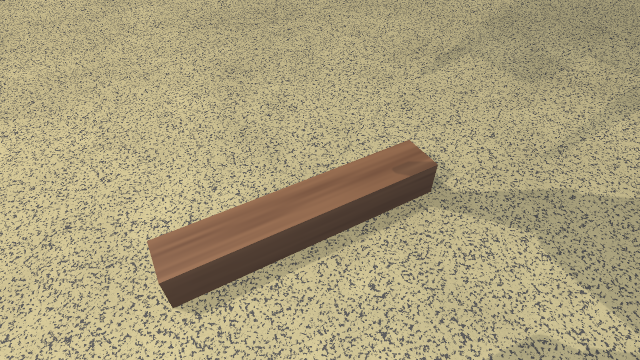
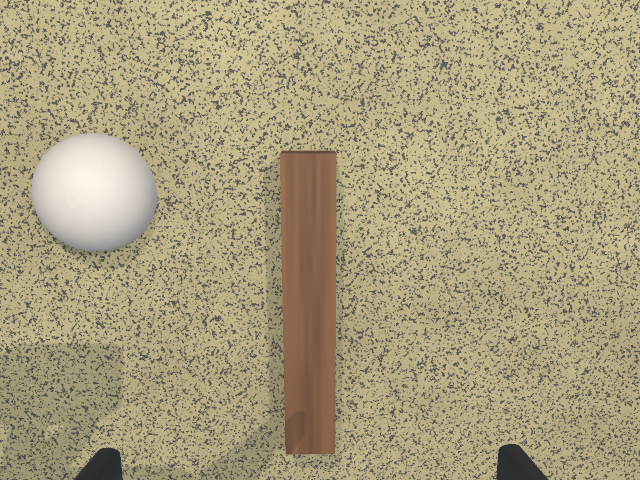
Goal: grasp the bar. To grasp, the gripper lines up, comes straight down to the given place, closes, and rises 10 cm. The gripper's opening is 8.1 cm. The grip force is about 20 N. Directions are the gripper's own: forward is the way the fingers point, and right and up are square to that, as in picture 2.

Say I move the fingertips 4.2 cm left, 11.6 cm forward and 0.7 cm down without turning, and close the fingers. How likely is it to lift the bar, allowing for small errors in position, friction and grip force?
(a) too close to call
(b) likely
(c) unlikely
c

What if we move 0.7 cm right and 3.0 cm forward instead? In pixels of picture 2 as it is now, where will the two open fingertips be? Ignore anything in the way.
[184, 395] and [483, 393]

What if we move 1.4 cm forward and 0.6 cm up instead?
[140, 404] and [478, 402]

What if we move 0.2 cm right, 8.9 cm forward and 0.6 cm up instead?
[207, 299] and [423, 298]

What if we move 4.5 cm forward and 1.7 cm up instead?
[170, 316] and [448, 315]
